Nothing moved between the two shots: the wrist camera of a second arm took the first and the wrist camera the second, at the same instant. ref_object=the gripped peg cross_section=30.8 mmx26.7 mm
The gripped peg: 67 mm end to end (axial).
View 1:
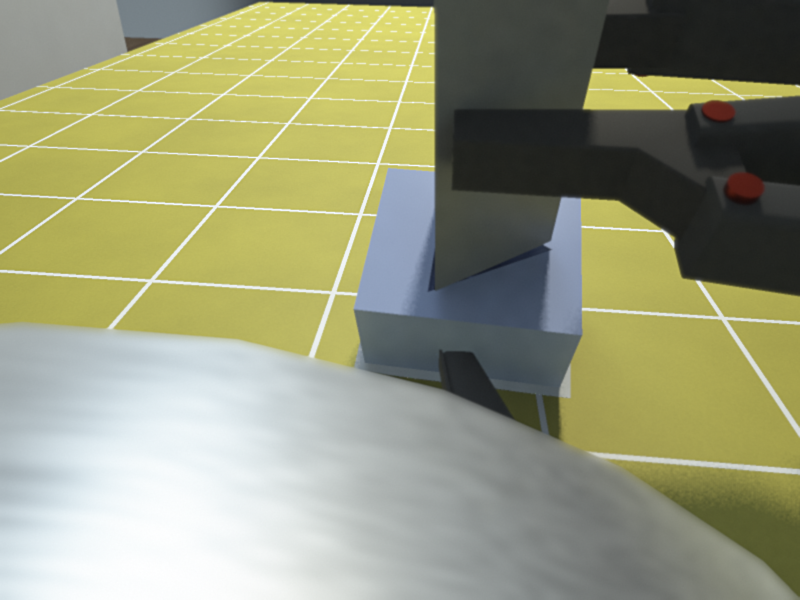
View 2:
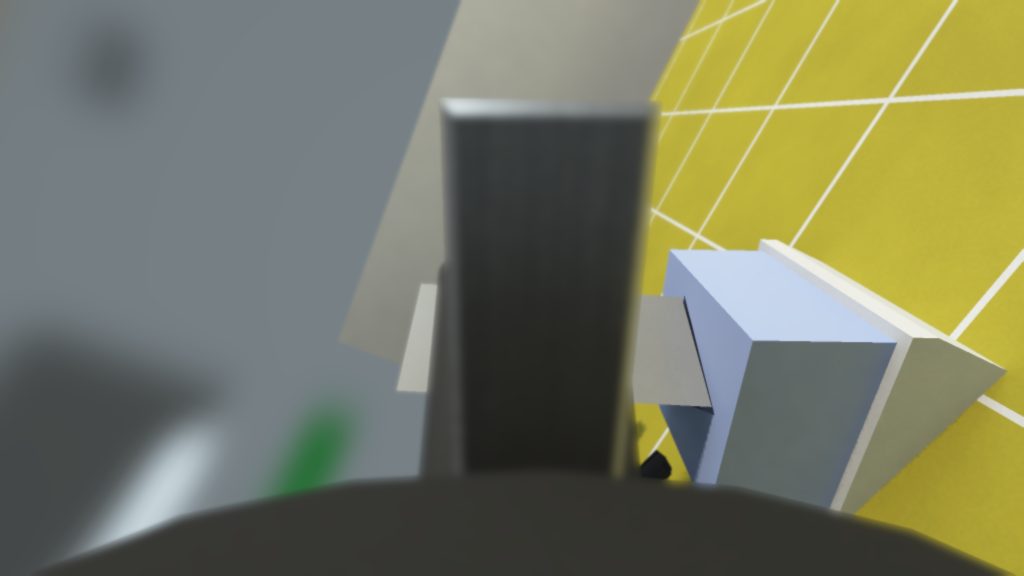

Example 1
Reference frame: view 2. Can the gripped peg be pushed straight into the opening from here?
Not yet. Roll the gripped peg 6 deg clockwise, as seen from its tail end. Then slide it straight in.
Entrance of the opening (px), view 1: [474, 242]
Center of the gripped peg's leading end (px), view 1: [474, 239]
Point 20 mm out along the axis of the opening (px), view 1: [480, 181]
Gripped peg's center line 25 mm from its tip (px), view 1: [481, 157]
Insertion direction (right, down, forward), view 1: [0.05, 0.55, 0.83]
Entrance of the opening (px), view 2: [686, 367]
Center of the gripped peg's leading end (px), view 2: [683, 366]
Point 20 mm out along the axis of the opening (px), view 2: [605, 365]
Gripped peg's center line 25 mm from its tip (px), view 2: [583, 361]
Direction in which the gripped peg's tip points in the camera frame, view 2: [1.00, 0.05, 0.00]
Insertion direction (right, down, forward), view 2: [1.00, 0.02, -0.01]
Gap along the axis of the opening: 1 mm
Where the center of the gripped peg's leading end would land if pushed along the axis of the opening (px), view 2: [686, 366]
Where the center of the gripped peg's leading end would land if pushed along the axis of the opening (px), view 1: [474, 241]
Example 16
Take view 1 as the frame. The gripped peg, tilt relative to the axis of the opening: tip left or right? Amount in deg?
0 deg
